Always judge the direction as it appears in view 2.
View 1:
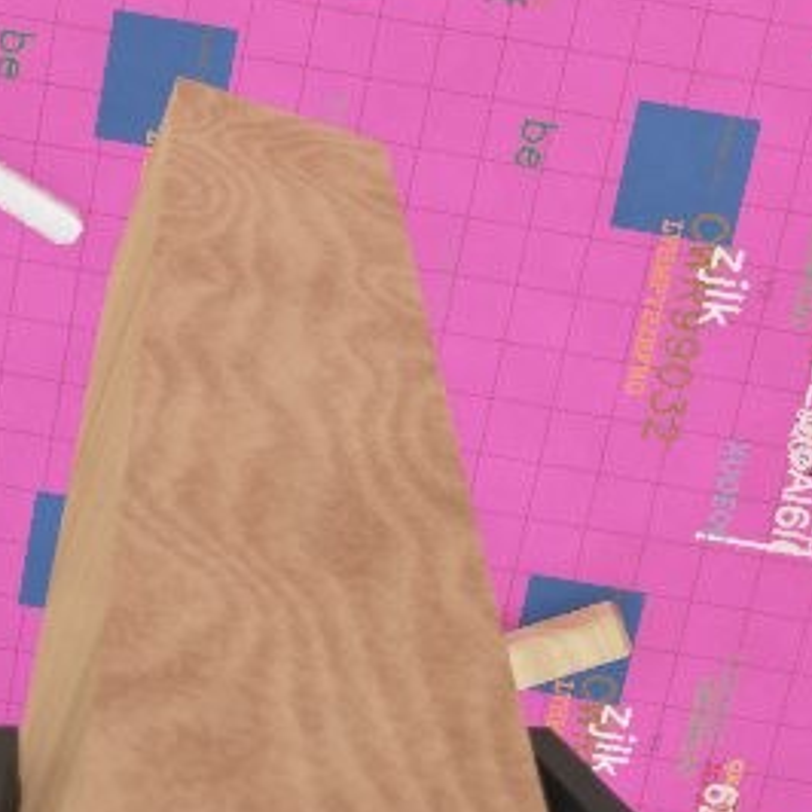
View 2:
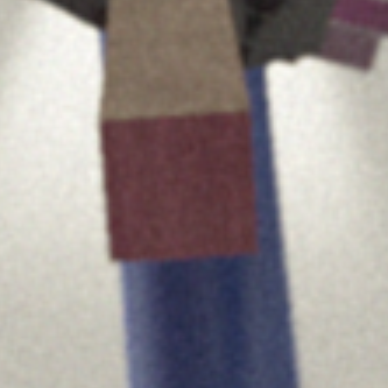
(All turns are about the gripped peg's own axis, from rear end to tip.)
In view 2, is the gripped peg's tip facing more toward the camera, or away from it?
Toward
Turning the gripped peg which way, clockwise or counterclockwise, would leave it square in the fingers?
Clockwise
